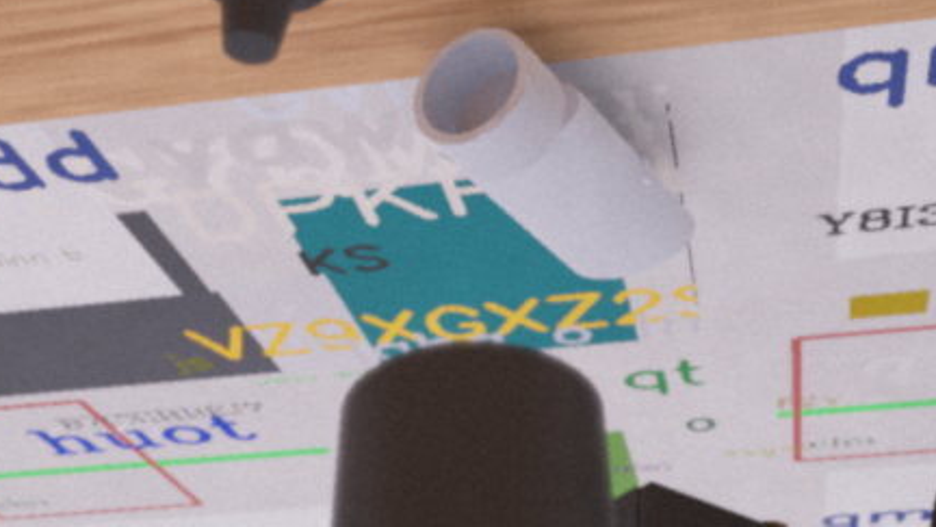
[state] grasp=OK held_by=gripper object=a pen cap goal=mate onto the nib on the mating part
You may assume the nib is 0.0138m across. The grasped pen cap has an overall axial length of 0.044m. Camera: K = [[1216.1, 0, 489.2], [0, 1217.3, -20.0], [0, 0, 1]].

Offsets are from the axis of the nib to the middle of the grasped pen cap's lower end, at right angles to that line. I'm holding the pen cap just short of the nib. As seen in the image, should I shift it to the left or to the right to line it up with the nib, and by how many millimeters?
To the left, 17.3 mm
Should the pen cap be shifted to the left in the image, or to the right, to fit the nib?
It should be shifted to the left.
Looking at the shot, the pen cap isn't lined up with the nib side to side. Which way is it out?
Right
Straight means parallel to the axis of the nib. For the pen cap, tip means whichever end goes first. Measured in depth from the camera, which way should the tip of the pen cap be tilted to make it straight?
Toward the camera
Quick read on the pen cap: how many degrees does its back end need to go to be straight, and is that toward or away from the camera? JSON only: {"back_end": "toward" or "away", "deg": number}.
{"back_end": "away", "deg": 10}
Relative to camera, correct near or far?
Near
